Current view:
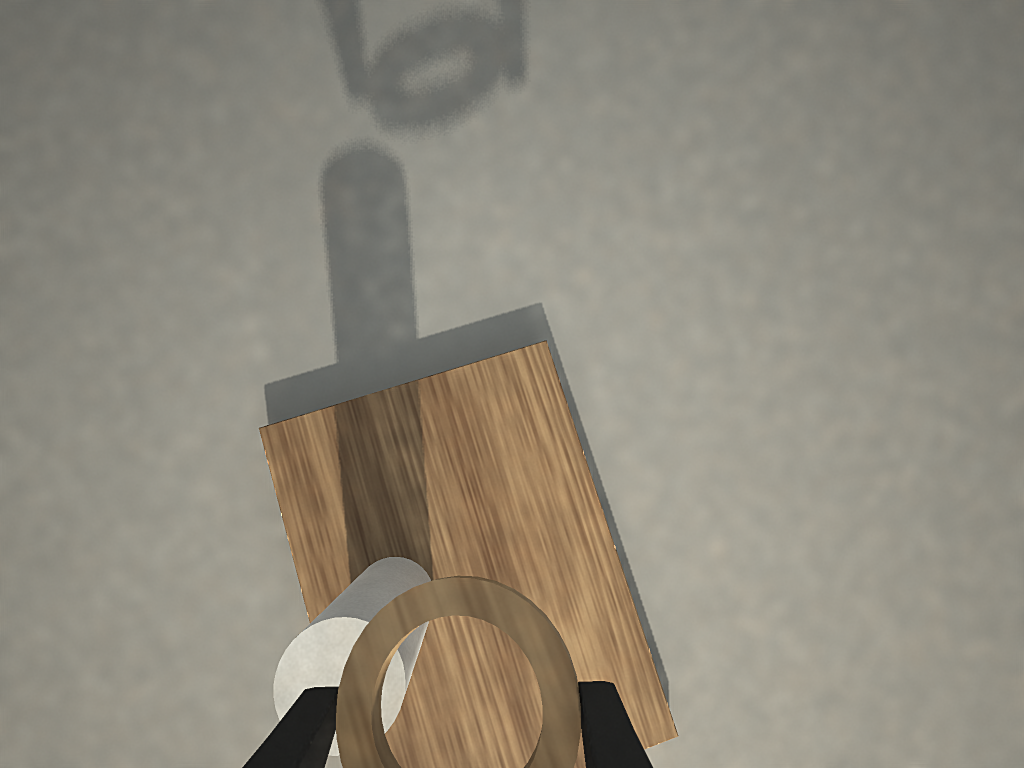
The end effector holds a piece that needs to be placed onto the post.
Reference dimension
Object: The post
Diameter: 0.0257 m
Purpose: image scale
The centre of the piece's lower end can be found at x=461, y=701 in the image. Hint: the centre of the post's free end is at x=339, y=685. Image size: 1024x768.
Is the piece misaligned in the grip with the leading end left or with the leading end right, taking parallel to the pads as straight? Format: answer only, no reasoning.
Right
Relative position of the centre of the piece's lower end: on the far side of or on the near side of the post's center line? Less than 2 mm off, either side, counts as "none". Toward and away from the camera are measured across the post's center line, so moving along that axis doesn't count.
Near side
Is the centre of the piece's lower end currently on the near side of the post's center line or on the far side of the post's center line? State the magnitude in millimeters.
Near side, 11 mm
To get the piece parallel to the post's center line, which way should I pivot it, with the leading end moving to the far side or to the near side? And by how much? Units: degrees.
Near side, 5.2°
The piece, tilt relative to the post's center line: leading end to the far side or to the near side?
Far side
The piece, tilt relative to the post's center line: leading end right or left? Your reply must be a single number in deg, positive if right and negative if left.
11.6
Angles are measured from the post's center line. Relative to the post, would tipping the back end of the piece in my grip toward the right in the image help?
Yes
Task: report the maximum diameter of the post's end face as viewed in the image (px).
141 px
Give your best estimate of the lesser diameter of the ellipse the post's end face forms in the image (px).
129 px
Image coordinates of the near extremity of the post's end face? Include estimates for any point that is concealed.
x=364, y=620
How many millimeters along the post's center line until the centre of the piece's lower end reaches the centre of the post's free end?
14 mm
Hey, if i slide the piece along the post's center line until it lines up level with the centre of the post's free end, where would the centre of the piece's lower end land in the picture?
x=464, y=668
